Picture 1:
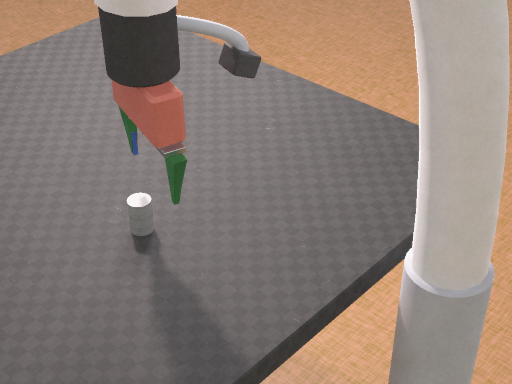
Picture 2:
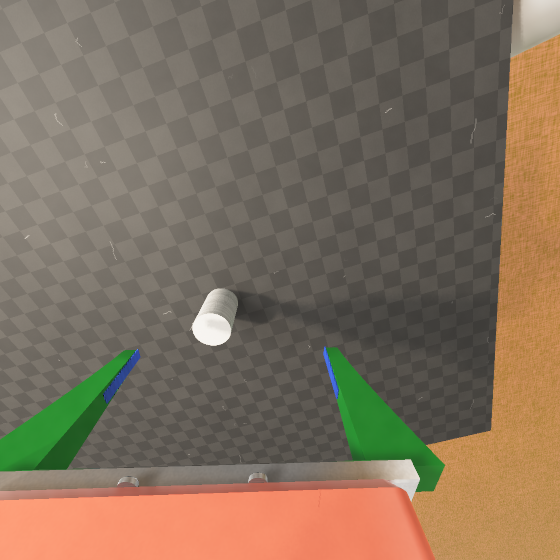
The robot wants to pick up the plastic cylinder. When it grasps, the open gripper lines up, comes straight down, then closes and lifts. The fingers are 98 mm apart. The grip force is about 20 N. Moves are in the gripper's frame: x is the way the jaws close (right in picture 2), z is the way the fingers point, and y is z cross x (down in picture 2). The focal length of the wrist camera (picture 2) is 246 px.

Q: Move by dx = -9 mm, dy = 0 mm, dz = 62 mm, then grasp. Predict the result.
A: It slips out as the fingers close.

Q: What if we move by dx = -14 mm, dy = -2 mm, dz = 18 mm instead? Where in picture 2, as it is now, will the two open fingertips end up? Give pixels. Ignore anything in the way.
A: [129, 330] and [295, 329]

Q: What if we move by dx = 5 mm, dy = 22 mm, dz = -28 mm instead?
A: [131, 430] and [341, 425]

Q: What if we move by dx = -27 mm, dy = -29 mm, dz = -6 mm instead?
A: [60, 312] and [274, 310]

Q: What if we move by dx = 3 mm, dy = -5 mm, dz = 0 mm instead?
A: [142, 345] and [329, 343]

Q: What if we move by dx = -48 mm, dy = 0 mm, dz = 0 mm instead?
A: [45, 354] and [234, 351]

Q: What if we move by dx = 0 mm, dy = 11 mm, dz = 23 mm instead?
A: [161, 342] and [315, 340]

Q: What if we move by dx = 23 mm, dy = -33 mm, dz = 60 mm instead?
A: [204, 257] and [342, 257]
